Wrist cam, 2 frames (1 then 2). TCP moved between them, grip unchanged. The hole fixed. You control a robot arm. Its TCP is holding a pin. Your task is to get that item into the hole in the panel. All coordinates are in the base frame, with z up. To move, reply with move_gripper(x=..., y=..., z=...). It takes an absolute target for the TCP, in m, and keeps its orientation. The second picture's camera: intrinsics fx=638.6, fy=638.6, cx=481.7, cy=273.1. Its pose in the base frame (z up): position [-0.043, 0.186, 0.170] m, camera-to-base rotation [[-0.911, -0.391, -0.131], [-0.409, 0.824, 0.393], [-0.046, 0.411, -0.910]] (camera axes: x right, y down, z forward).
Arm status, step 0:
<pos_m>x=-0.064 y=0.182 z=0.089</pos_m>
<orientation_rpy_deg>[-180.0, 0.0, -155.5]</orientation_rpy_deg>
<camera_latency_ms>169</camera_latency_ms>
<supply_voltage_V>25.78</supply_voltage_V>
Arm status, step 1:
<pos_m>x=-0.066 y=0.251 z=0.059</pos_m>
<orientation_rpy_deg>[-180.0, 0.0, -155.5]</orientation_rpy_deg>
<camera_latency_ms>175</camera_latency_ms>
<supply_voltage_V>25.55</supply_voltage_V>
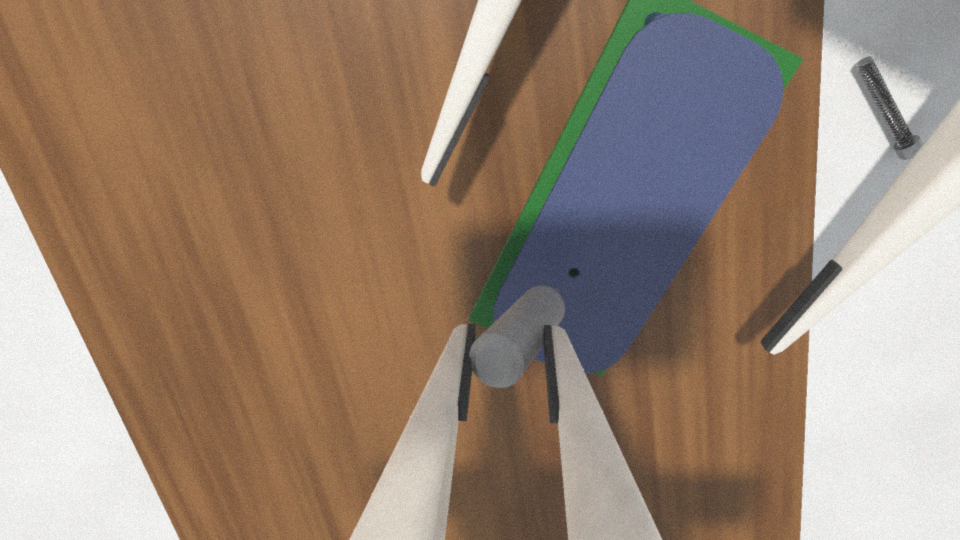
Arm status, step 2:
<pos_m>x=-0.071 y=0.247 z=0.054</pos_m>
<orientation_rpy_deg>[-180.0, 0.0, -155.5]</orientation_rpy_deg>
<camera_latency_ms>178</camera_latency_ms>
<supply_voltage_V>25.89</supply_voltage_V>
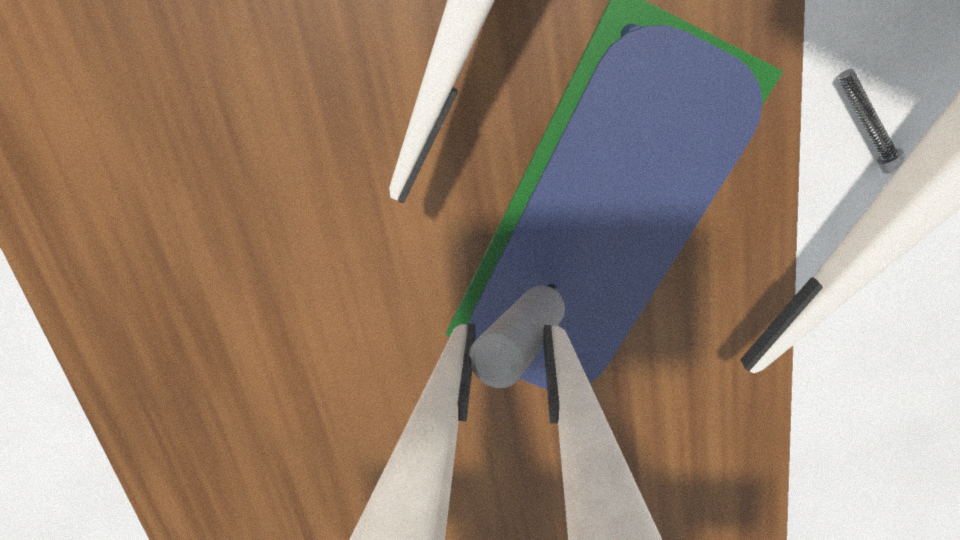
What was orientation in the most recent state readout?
[-180.0, 0.0, -155.5]
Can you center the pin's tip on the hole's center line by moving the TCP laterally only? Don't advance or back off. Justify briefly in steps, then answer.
Now at x=-0.071 y=0.247 z=0.054
Move by x=0.001 y=0.001 z=0.000
x: -0.071 + 0.001 = -0.070
y: 0.247 + 0.001 = 0.248
z: 0.054 + 0.000 = 0.054
=> move_gripper(x=-0.070, y=0.248, z=0.054)
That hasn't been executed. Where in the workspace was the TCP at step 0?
x=-0.064 y=0.182 z=0.089
